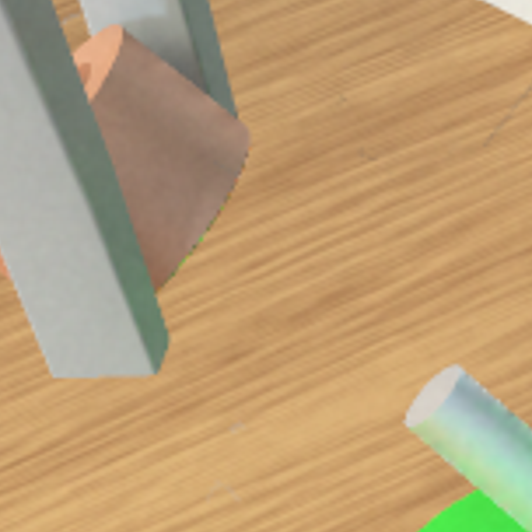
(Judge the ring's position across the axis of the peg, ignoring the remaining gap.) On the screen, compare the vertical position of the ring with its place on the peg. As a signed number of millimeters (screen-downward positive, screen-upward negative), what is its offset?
+5.0 mm

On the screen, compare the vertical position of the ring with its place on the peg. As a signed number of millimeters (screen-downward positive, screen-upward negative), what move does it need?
-5.0 mm

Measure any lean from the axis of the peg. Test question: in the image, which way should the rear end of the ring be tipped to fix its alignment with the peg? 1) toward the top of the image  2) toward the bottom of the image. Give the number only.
1

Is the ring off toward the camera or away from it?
away

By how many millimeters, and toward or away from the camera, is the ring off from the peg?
7.2 mm away from the camera.

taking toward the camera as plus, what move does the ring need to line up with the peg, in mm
+7.2 mm

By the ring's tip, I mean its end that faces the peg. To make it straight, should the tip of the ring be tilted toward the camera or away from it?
The tip should be tilted 2° toward the camera.

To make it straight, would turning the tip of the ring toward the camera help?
Yes

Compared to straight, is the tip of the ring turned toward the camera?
No
